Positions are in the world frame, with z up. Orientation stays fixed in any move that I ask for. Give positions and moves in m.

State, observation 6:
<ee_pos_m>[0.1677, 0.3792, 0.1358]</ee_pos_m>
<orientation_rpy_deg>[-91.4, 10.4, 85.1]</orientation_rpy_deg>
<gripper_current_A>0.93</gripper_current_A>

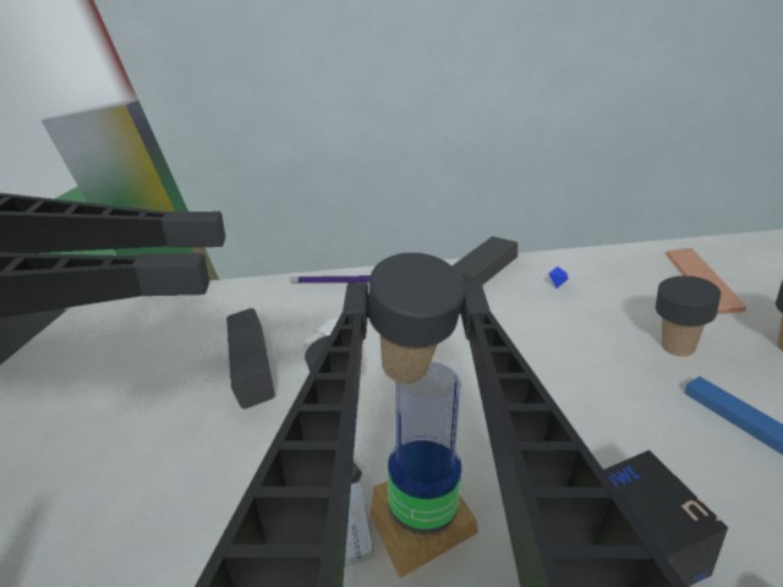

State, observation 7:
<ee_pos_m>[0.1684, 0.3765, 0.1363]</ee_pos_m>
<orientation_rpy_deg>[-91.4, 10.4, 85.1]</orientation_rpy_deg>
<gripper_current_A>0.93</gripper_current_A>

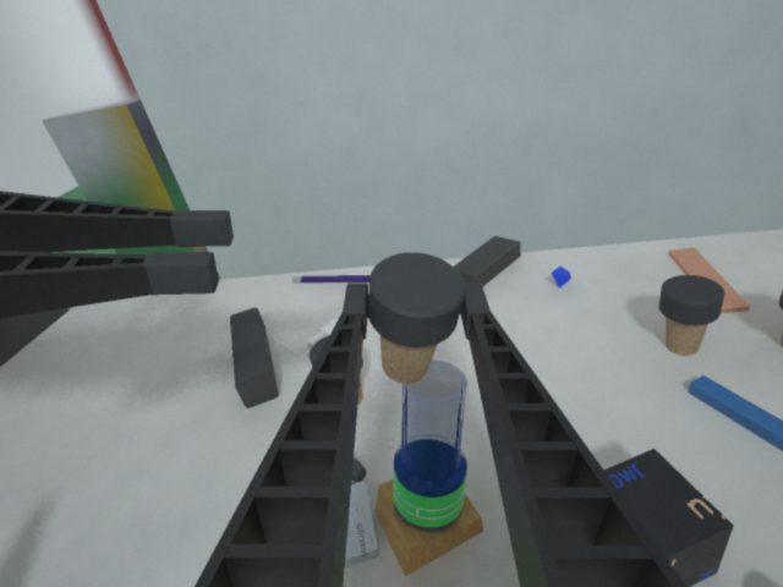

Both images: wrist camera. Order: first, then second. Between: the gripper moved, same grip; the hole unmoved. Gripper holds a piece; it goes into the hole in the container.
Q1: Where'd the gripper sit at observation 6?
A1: [0.1677, 0.3792, 0.1358]
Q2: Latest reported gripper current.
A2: 0.93 A
